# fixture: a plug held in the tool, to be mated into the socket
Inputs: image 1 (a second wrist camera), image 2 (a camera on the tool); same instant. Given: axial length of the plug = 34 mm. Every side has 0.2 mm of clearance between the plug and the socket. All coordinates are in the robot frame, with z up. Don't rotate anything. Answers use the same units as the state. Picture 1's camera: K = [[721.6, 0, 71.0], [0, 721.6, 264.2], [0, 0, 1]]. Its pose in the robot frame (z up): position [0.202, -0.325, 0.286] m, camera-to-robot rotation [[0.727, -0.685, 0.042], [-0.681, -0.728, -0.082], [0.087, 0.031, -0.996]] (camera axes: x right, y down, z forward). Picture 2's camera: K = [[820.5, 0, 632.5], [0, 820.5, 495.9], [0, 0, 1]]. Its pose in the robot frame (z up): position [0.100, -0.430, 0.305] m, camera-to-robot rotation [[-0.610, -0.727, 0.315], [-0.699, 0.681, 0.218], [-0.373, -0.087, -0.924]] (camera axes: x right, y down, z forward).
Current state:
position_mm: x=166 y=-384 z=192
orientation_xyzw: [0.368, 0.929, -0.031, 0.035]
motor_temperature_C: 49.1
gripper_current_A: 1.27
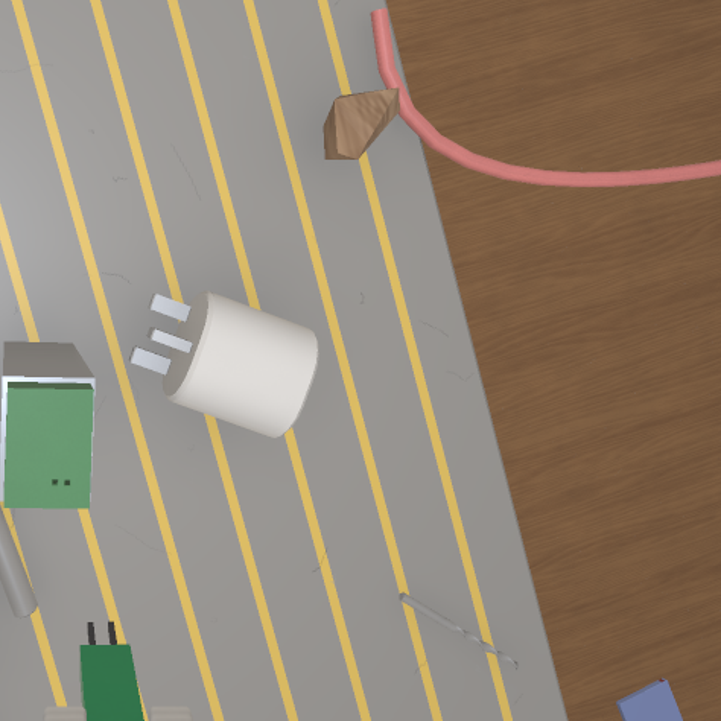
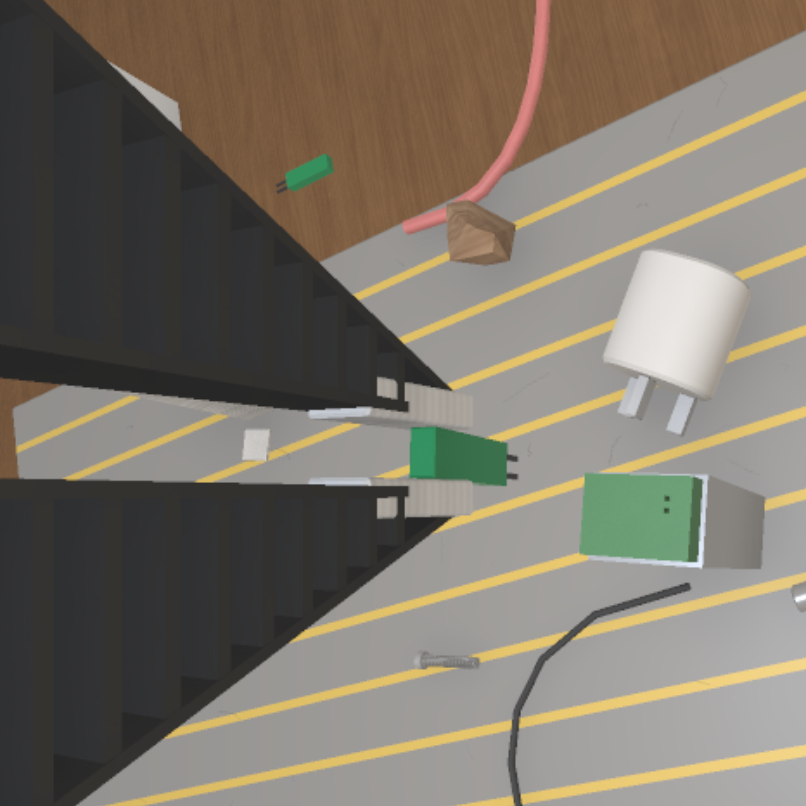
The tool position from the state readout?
x=166 y=-384 z=192

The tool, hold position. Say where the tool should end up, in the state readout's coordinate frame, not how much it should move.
x=166 y=-384 z=192

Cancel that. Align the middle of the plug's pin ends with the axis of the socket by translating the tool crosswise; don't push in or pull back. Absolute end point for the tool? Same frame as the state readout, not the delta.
x=164 y=-385 z=192
